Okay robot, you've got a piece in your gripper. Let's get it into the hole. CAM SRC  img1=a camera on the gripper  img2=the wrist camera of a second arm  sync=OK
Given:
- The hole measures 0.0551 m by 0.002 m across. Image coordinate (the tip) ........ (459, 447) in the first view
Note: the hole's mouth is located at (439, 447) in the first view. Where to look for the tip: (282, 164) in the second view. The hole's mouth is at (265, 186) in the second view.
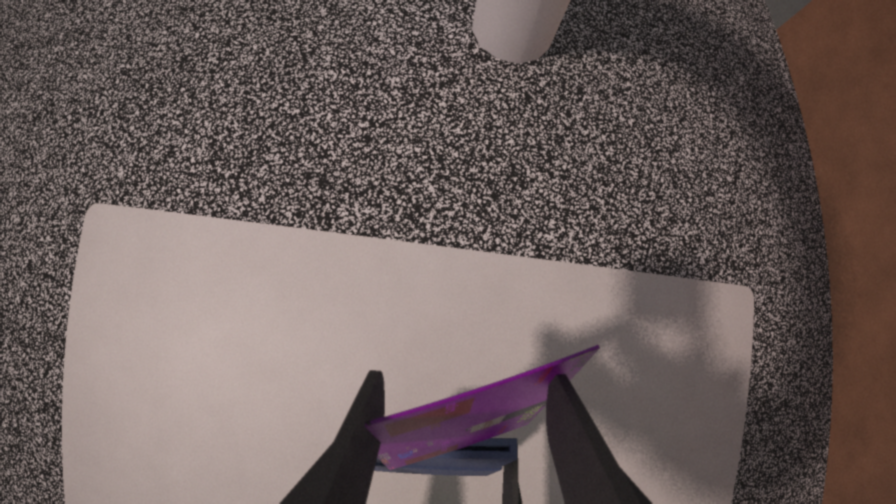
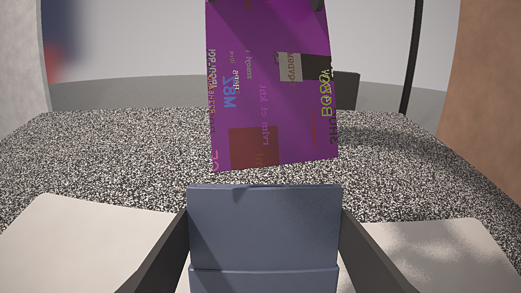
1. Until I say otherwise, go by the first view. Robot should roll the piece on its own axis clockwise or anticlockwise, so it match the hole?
clockwise

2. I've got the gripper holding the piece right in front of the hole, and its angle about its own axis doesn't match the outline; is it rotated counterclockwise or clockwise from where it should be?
It's rotated 20° counterclockwise from where it should be.

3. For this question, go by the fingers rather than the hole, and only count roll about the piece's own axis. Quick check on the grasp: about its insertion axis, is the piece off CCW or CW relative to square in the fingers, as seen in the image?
CCW

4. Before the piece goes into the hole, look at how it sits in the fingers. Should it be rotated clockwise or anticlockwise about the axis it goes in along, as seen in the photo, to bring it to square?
It should be rotated clockwise.

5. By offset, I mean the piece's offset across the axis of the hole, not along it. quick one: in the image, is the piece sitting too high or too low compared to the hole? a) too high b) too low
b

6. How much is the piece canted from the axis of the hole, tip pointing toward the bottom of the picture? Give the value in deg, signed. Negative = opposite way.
0

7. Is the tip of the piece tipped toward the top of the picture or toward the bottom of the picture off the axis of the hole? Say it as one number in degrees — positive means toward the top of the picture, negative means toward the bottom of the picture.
0

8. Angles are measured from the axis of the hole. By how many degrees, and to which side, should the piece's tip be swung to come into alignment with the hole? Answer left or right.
4 degrees, left

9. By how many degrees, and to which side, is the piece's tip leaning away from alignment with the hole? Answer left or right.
4 degrees, right

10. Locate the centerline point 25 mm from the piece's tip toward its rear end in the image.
(463, 437)

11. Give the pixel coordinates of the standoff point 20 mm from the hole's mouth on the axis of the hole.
(444, 439)

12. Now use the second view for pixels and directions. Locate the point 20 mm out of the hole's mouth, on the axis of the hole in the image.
(265, 135)

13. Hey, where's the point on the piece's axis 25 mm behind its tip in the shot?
(278, 100)

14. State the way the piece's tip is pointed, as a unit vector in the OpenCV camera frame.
[0.06, 1.00, 0.07]

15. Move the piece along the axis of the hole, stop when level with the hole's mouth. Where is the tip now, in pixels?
(281, 186)

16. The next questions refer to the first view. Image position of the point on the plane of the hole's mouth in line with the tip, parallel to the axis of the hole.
(456, 450)
